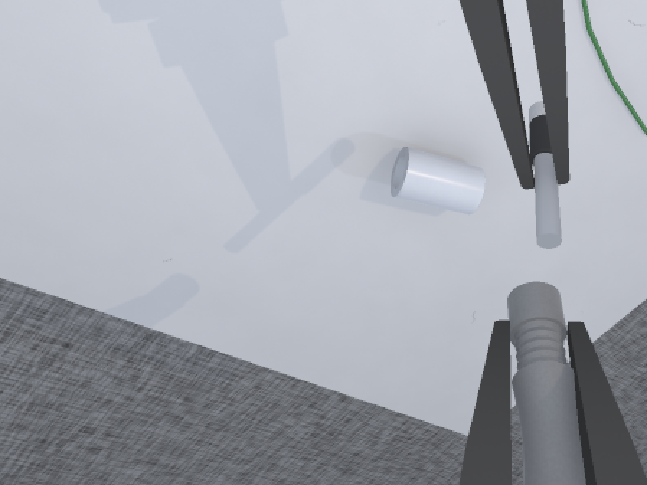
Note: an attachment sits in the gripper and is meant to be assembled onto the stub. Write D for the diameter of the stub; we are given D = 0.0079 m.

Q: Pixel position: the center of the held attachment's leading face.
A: (533, 299)
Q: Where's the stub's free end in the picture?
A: (549, 241)
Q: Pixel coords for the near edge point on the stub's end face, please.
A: (548, 233)
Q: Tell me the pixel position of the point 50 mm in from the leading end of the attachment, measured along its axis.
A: (555, 465)
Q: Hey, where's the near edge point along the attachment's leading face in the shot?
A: (532, 280)
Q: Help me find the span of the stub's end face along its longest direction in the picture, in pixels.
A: 25 px
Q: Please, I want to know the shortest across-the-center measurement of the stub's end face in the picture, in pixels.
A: 15 px
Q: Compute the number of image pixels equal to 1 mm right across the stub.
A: 3.2
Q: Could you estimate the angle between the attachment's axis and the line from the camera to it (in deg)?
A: 48°
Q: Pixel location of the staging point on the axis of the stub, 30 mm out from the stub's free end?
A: (553, 325)
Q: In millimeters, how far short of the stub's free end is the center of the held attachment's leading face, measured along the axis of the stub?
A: 20.9 mm
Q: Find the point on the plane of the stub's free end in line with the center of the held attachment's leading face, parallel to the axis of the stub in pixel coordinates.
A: (532, 242)
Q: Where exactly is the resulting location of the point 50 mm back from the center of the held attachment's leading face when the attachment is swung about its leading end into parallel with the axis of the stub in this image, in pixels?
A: (538, 480)
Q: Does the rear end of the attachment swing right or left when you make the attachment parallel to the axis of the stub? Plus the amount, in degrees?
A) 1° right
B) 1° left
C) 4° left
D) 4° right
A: C
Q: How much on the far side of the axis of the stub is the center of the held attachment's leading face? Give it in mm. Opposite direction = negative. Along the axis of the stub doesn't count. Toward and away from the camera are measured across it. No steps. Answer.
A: 0.6
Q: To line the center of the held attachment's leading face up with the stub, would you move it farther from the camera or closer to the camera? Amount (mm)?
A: Closer, 0.6 mm
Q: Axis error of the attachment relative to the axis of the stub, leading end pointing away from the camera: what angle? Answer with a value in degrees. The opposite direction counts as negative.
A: 9
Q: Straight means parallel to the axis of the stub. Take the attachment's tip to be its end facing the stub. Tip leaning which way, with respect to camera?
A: Away from the camera.
